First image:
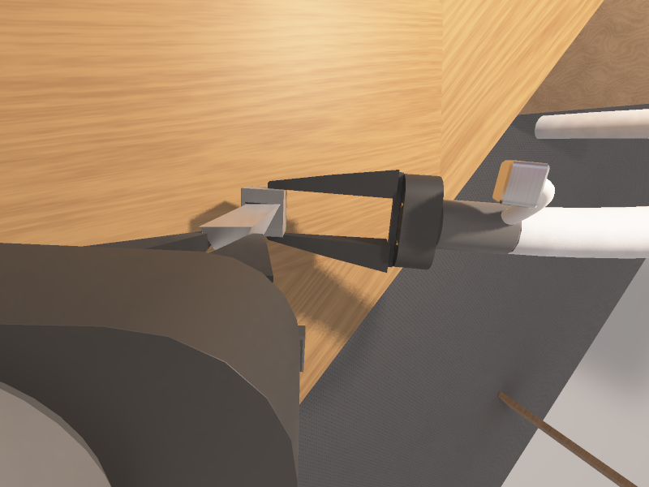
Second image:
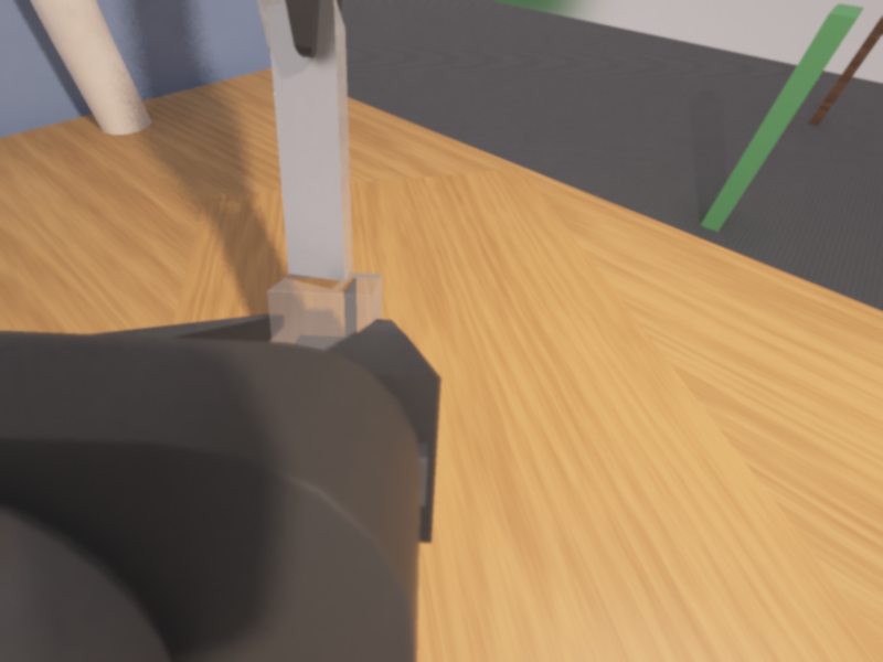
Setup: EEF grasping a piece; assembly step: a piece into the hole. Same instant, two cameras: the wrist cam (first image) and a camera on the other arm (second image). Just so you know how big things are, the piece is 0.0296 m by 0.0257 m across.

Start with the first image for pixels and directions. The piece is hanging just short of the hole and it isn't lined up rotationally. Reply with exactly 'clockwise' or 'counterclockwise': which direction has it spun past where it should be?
counterclockwise

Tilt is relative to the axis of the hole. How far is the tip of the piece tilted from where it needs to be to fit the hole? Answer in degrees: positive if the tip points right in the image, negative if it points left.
+4°

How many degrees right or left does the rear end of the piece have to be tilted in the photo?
4° right.

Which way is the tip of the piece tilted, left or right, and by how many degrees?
Right, 4 degrees

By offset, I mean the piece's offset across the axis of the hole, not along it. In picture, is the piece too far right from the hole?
Yes

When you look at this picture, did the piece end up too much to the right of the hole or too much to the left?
right

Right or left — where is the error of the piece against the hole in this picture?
Right
